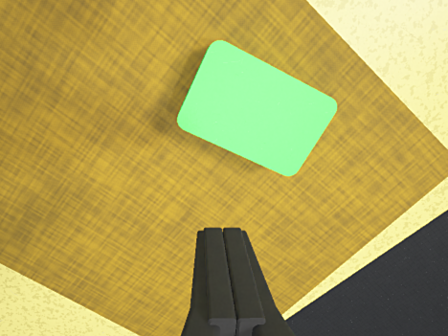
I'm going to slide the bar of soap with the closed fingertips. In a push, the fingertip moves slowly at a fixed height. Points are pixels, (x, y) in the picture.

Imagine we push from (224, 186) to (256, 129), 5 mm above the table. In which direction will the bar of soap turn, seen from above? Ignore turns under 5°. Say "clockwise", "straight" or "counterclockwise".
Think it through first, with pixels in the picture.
In the picture, it goes mostly up.
The center of mass is at (253, 110).
The push's line passes right of the center of mass.
Pushing up, right of the center of mass, turns it counterclockwise.
Answer: counterclockwise
